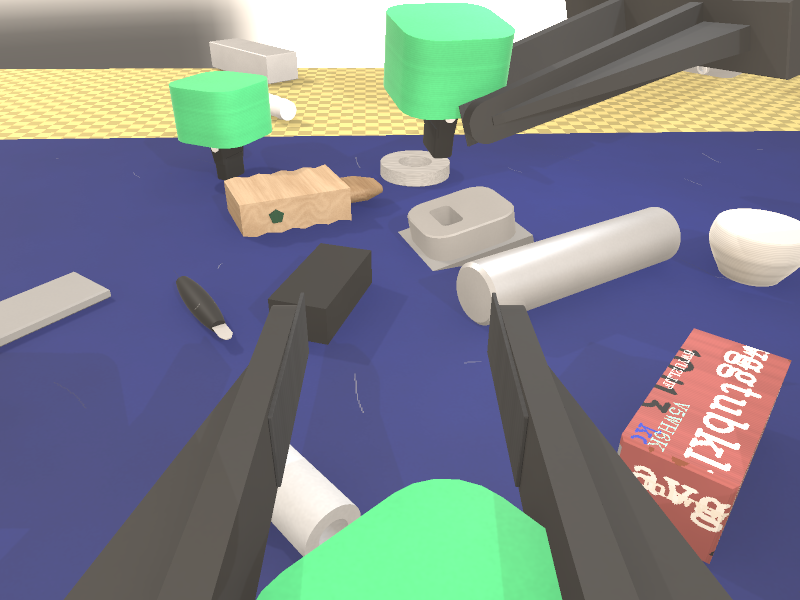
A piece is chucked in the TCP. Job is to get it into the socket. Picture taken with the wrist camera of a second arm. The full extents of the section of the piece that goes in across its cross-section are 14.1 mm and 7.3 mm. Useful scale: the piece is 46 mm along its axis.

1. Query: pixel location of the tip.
(436, 149)
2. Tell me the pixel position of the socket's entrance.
(445, 215)
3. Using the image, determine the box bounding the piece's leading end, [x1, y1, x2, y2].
[422, 140, 452, 159]
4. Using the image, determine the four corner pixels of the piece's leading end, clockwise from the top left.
(422, 142), (439, 140), (452, 157), (434, 159)
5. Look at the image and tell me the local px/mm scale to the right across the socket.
2.6
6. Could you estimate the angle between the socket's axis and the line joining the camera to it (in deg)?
62°
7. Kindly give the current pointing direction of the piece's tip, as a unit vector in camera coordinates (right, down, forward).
[-0.05, 0.77, 0.64]
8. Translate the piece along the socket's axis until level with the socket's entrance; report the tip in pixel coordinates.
(445, 209)
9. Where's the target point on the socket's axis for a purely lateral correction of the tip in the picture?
(436, 154)
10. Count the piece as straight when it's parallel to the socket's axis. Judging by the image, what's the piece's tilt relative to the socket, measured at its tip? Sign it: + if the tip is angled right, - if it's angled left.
-13°
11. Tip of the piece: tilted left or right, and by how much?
Left by 13°
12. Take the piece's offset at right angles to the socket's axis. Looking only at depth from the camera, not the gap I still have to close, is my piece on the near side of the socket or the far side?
It's on the far side.
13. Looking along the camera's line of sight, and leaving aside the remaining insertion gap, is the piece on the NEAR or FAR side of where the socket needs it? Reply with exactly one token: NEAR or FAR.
FAR
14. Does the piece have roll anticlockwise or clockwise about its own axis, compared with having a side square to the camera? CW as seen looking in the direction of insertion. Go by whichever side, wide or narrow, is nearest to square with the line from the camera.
anticlockwise
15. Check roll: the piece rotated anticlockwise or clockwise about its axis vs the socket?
clockwise
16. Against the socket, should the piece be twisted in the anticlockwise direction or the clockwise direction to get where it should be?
anticlockwise
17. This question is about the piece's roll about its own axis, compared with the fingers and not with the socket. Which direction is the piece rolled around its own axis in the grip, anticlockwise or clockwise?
clockwise
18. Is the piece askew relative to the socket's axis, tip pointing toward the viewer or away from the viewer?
away
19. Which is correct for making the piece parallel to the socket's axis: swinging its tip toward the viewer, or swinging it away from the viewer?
toward
